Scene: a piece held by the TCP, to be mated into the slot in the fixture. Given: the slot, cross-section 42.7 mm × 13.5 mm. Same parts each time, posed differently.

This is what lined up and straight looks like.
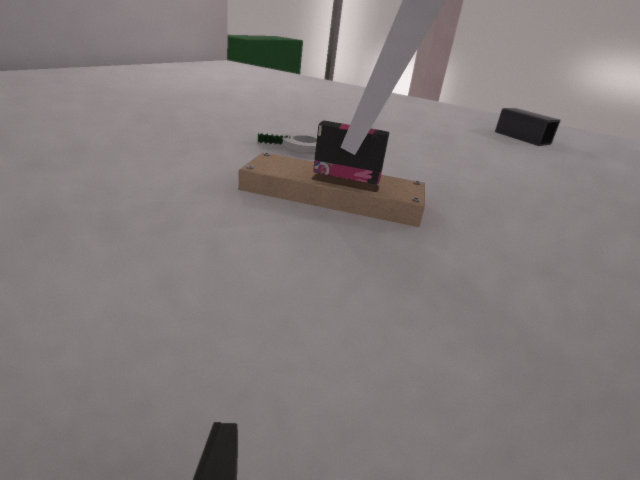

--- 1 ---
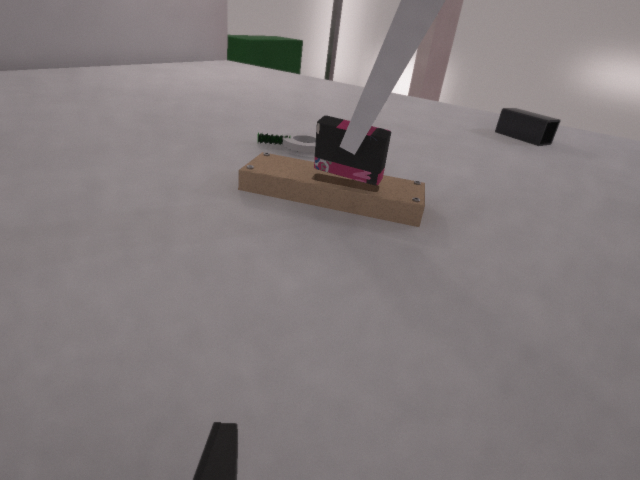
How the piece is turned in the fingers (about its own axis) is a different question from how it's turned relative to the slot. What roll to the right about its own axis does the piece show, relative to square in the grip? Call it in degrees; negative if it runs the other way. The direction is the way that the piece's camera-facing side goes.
-9.6

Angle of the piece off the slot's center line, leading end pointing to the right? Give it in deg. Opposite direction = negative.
1.6

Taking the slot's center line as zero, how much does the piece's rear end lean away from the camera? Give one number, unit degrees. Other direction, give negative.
-10.0

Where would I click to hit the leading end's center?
[348, 172]

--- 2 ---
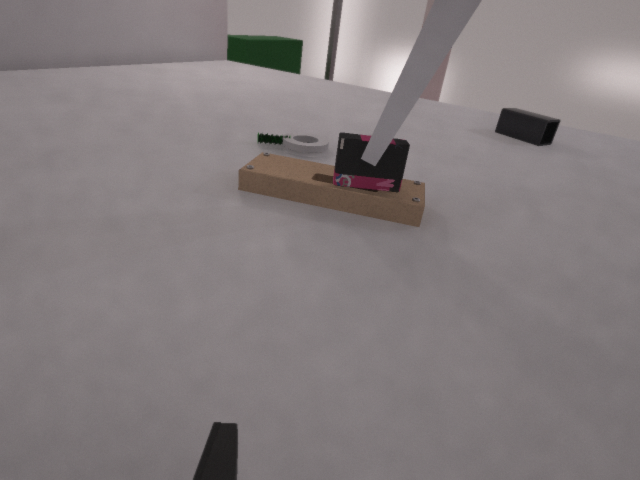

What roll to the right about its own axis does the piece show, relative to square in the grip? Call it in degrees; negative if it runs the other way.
13.3

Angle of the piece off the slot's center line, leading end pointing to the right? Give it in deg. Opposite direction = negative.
0.1

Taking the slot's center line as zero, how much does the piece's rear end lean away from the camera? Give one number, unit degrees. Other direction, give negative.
0.0

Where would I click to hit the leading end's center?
[365, 185]

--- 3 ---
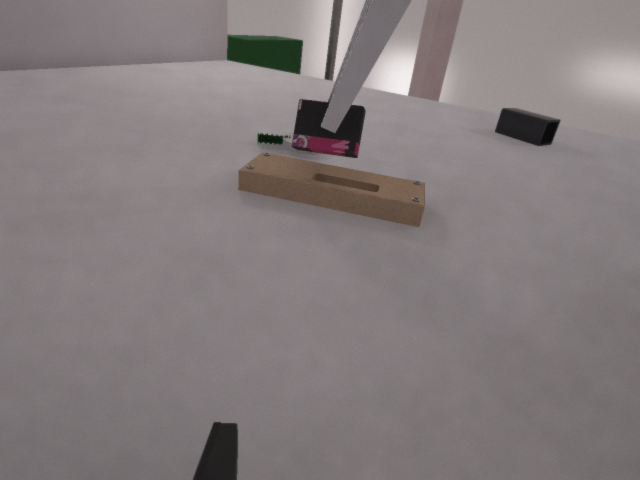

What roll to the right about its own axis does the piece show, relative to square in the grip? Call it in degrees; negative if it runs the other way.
-14.1

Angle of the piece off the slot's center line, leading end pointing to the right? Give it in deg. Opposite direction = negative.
-1.8

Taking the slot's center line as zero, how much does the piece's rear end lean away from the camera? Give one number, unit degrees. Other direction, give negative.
24.6

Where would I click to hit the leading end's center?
[324, 152]

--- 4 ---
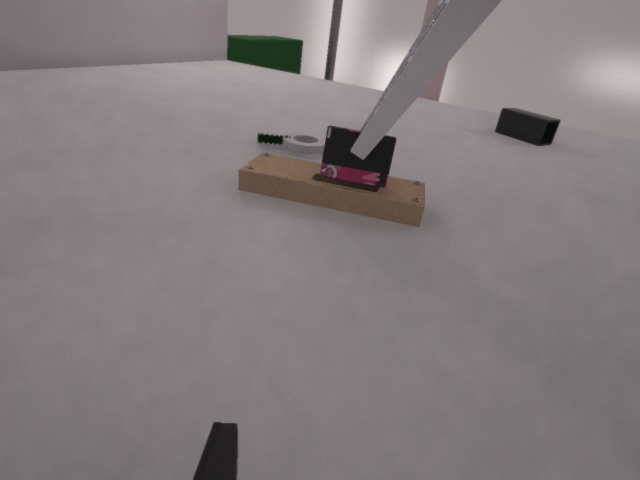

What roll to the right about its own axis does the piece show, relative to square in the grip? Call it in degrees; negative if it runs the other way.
-0.1

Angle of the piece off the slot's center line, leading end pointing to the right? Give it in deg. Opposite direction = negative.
-1.6

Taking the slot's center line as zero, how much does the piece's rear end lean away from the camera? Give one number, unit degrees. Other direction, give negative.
10.2

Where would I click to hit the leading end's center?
[352, 180]

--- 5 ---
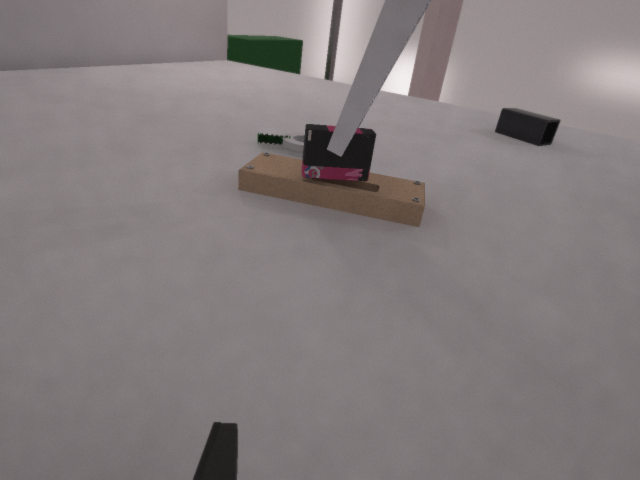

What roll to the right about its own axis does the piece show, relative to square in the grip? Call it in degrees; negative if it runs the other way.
20.6

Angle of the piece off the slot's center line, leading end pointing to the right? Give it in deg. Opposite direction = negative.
0.3

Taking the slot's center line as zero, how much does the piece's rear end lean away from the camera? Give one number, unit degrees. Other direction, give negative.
-0.5

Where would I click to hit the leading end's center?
[334, 176]

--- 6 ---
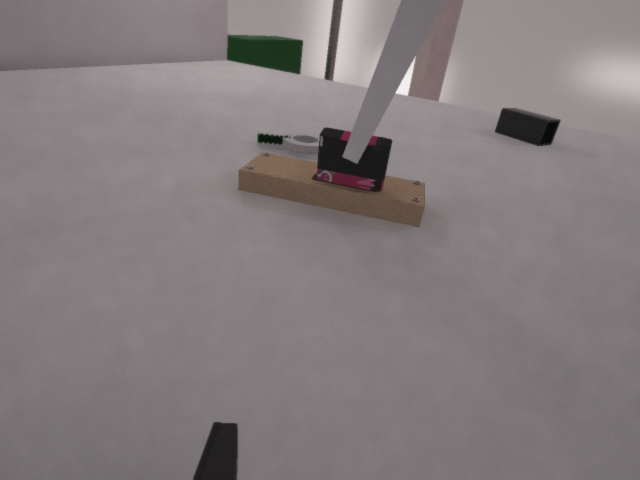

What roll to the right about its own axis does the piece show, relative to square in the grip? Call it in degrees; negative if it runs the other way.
0.0

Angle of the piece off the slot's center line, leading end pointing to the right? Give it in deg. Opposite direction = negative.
1.1

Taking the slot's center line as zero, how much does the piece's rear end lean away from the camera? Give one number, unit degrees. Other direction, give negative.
-10.7

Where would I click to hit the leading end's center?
[349, 181]
